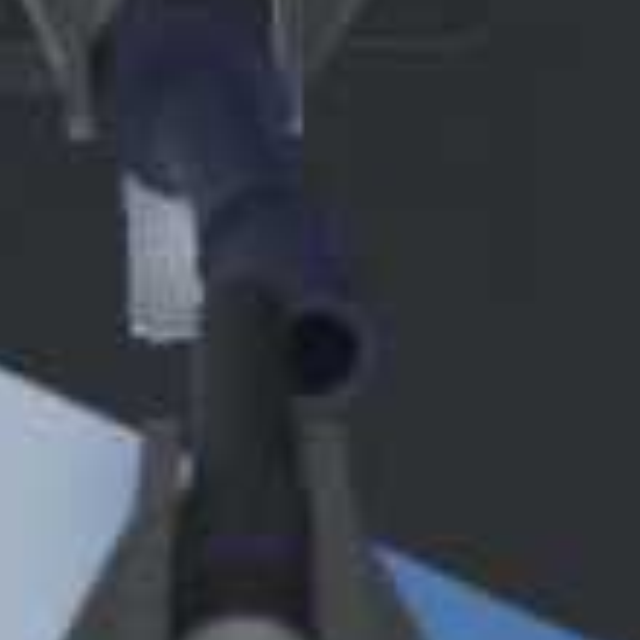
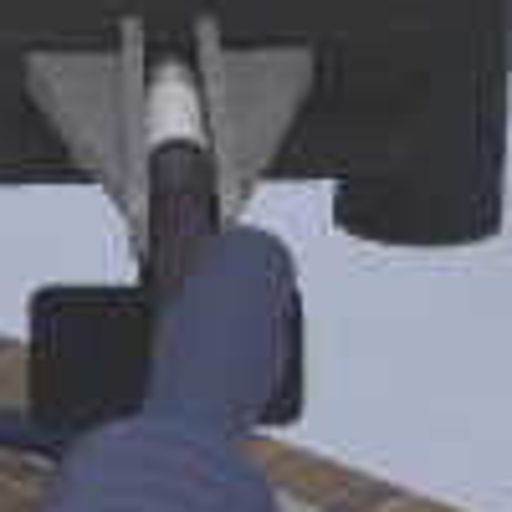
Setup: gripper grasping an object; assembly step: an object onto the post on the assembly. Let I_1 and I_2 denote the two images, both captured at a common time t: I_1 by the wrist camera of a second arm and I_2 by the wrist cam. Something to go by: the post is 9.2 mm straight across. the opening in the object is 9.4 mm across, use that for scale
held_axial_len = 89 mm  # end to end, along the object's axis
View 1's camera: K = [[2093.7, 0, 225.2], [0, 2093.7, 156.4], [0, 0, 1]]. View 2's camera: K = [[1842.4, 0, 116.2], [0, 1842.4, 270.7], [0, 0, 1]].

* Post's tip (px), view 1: [242, 319]
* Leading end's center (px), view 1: [314, 353]
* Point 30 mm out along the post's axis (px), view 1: [242, 203]
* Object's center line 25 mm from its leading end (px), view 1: [265, 250]
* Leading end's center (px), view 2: [246, 271]
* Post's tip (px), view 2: [190, 301]
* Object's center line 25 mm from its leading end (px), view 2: [220, 349]
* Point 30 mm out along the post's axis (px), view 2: [199, 394]
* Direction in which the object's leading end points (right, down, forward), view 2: [0.19, -0.37, 0.91]
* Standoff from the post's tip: 3 mm
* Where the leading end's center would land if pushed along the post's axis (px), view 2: [244, 262]
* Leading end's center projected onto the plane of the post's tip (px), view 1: [315, 369]
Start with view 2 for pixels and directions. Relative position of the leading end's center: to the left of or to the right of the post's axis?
Right
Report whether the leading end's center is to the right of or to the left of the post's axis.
Right
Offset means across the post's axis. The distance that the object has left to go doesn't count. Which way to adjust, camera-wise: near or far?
Far.
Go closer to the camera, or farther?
Farther.
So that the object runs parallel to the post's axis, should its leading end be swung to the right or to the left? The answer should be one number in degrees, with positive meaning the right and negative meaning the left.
-11
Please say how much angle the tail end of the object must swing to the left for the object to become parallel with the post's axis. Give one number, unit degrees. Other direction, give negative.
-11
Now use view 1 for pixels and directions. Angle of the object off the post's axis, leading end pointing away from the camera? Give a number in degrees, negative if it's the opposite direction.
2
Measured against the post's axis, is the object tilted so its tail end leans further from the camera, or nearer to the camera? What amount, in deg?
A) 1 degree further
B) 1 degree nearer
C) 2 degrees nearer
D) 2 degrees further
C
